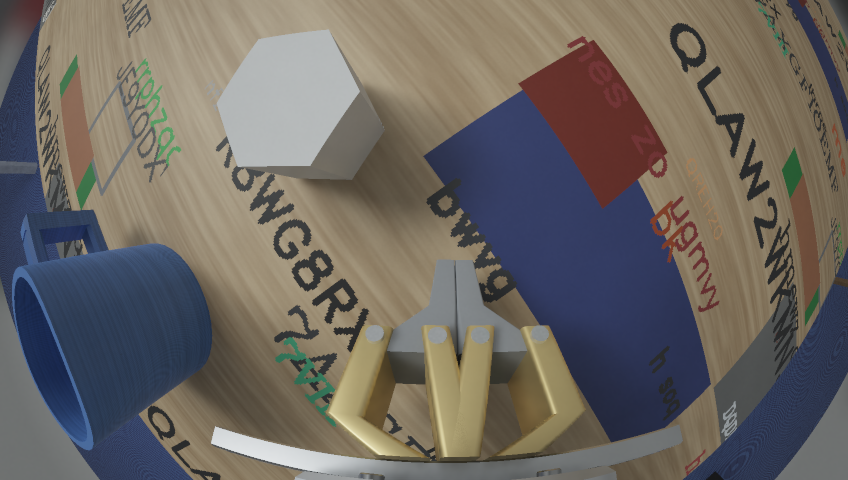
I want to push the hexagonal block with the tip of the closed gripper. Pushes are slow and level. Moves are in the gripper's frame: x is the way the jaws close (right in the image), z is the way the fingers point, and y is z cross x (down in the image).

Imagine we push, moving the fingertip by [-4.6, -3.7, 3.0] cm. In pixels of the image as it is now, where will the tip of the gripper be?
[317, 141]

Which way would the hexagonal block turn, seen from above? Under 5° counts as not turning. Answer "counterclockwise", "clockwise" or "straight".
clockwise

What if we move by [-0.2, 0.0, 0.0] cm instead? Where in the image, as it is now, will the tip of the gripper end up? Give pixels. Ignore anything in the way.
[447, 283]
